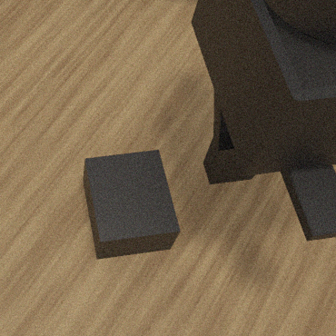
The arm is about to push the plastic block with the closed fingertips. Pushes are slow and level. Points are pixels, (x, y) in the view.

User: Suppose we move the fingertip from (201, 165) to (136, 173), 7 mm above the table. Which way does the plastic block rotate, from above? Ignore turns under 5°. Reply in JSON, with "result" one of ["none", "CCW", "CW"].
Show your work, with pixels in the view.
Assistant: In the view, it goes mostly left.
The center of mass is at (127, 204). Projected to the push's height, it's at (126, 208).
The push's line passes above the center of mass.
Pushing left, above the center of mass, turns it counterclockwise.
Answer: {"result": "CCW"}
